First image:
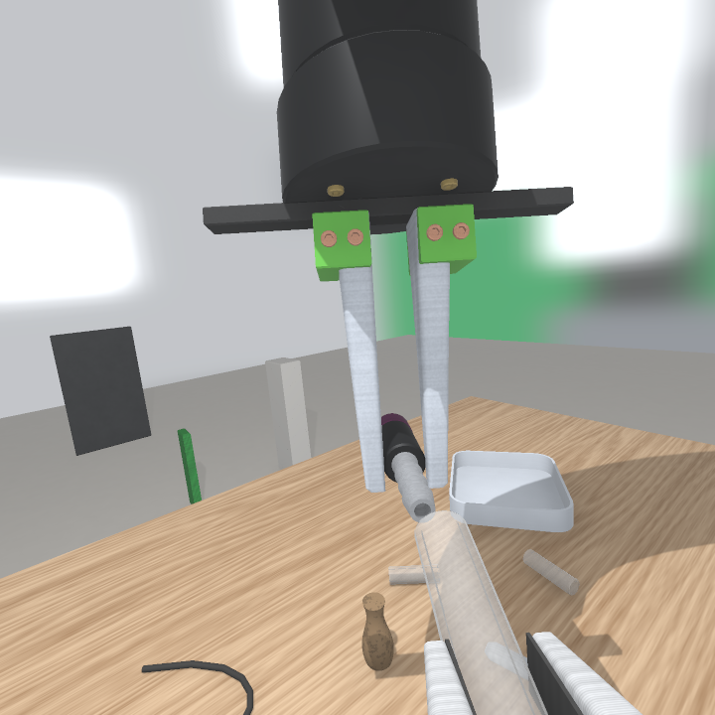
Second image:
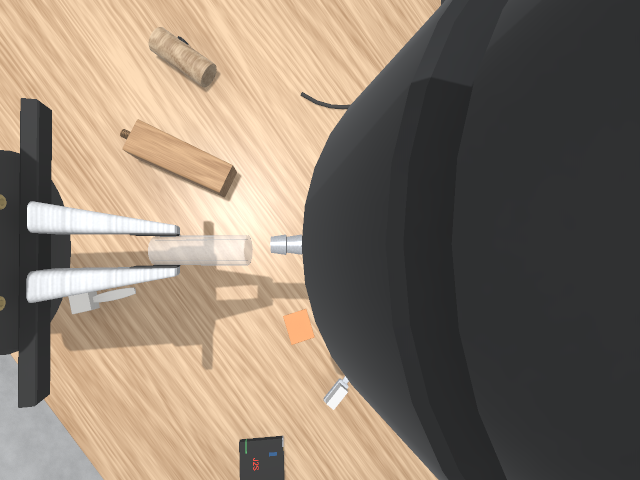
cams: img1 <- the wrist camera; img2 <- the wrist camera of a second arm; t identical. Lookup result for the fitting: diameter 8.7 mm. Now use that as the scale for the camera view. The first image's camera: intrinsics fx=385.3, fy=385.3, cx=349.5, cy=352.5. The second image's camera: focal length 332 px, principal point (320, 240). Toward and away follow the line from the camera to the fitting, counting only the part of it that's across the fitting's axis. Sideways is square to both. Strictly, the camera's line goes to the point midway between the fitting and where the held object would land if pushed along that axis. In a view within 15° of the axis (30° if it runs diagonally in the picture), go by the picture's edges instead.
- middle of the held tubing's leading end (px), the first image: (440, 530)
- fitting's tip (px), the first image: (422, 510)
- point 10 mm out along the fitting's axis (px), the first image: (431, 535)
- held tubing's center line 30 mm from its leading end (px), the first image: (488, 674)
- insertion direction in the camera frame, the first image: [-0.03, -0.16, 0.99]
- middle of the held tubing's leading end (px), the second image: (248, 250)
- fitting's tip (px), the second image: (270, 244)
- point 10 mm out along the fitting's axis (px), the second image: (246, 244)
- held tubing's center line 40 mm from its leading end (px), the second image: (157, 250)
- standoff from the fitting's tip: 9 mm
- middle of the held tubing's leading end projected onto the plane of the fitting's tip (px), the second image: (270, 250)
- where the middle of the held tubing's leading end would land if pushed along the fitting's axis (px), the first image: (431, 508)

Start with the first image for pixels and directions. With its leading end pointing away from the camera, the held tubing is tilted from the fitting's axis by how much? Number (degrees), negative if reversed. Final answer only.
-11

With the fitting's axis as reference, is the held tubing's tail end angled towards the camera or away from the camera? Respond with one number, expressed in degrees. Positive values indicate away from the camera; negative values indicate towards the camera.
11

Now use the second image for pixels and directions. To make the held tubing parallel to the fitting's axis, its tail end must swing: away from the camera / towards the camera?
towards
